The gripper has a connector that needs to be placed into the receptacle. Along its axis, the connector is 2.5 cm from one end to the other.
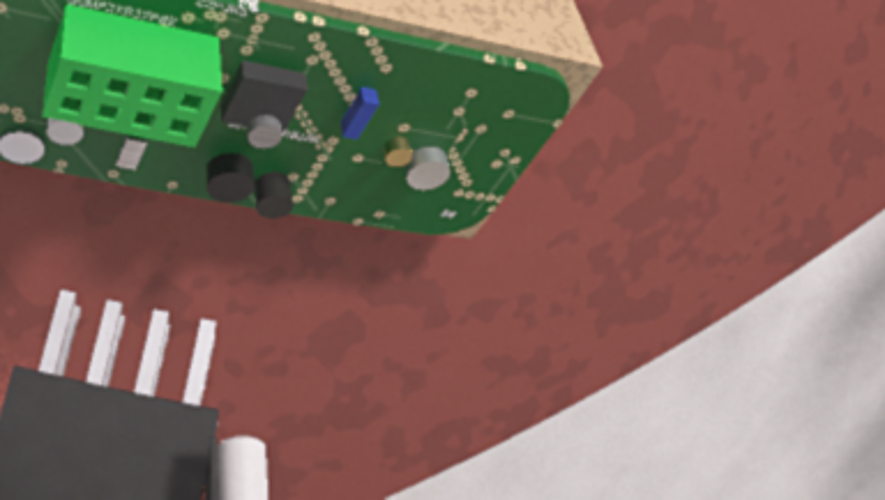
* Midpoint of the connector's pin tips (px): (139, 315)
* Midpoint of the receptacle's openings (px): (130, 104)
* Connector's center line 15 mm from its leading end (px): (107, 446)
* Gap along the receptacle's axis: 35.5 mm
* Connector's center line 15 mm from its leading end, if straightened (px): (138, 437)
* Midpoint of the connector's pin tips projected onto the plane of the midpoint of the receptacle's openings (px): (141, 86)
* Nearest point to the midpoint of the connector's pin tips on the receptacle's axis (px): (126, 331)
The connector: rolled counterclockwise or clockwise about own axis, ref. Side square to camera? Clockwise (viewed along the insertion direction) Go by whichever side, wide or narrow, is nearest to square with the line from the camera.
Counterclockwise
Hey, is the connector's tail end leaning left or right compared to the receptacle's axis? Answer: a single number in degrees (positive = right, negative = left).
-12
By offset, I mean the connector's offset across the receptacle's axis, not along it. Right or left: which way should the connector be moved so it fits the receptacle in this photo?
left
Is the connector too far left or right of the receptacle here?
right
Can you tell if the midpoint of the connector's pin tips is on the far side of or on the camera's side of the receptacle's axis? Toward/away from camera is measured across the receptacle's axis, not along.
Camera's side
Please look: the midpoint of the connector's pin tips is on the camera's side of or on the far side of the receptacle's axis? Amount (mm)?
3.6 mm to the camera's side
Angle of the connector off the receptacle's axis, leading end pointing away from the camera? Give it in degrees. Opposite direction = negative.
-17
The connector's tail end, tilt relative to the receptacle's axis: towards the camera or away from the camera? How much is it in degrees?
17° away
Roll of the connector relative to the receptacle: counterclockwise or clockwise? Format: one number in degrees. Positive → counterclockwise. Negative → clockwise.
16
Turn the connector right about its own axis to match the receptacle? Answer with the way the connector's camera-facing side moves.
Yes
